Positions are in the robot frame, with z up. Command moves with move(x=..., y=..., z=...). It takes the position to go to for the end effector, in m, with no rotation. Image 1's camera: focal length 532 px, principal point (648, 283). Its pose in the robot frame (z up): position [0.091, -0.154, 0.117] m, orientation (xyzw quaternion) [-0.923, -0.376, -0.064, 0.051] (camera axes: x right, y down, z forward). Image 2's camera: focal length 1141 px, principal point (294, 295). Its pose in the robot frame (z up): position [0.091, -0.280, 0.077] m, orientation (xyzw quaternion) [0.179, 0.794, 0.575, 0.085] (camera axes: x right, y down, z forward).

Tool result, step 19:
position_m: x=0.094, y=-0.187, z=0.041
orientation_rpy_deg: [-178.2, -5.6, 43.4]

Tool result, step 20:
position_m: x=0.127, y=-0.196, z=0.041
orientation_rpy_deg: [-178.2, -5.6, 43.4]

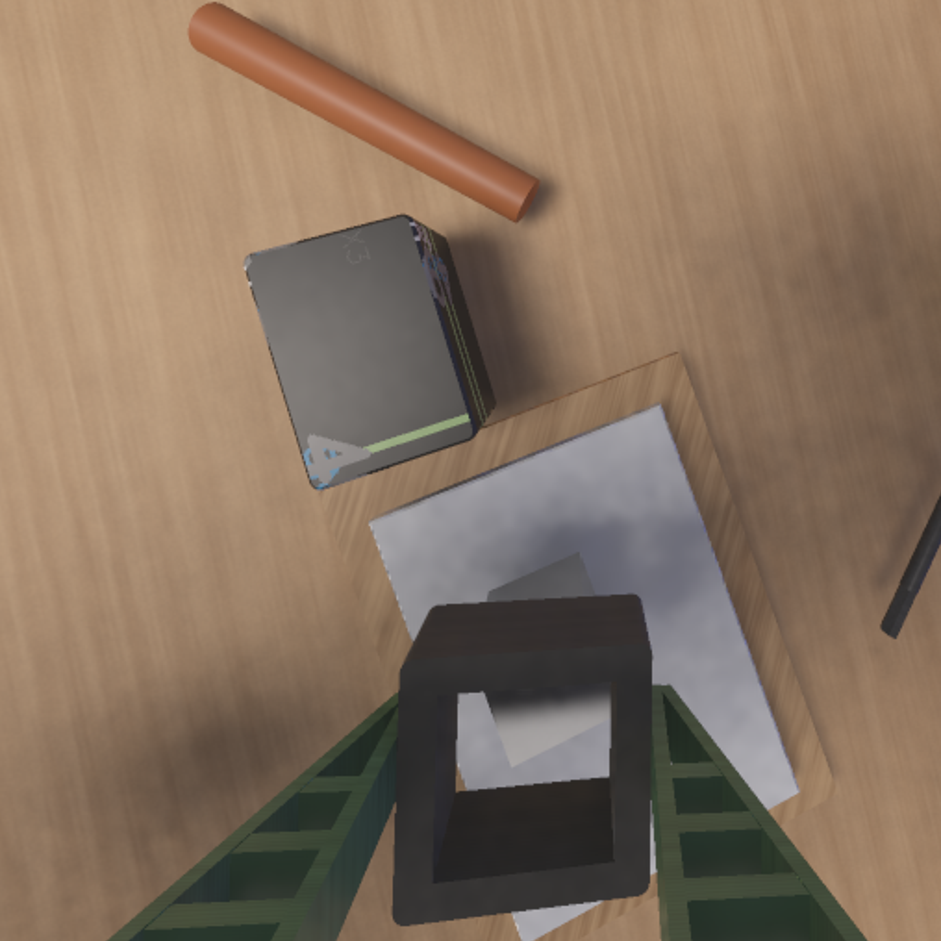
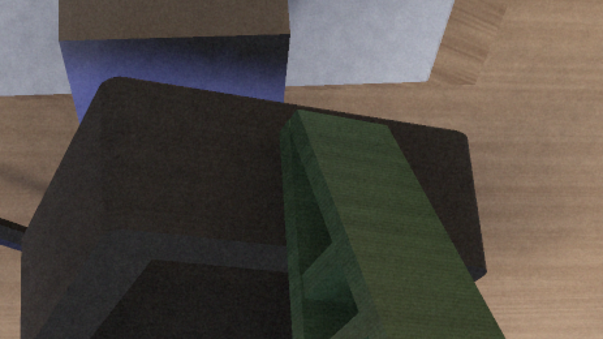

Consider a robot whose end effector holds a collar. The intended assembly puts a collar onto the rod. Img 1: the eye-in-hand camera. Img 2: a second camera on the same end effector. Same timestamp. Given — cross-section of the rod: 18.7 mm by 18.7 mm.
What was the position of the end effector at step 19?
x=0.094, y=-0.187, z=0.041
